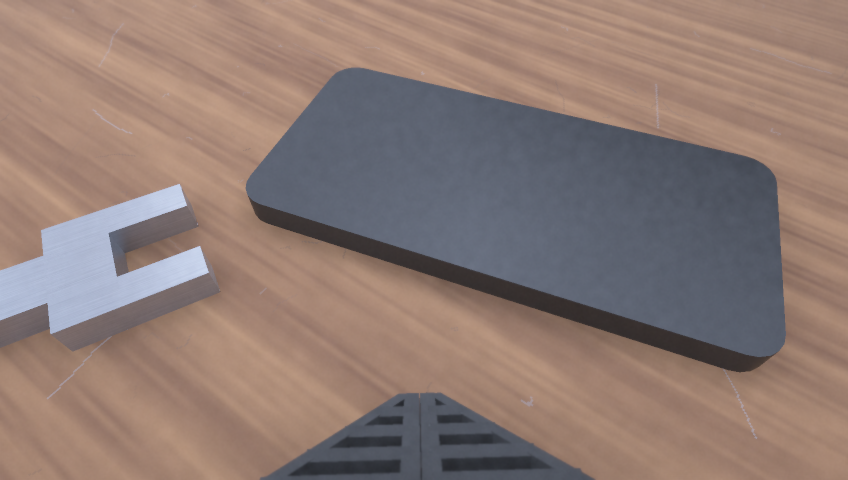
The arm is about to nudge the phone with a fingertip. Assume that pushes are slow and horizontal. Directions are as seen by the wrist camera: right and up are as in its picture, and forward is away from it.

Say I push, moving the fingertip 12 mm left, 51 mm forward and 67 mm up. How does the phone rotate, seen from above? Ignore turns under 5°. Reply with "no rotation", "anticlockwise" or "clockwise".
clockwise

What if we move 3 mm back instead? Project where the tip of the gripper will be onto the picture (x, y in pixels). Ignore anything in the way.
(419, 414)

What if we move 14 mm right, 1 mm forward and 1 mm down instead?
(482, 413)
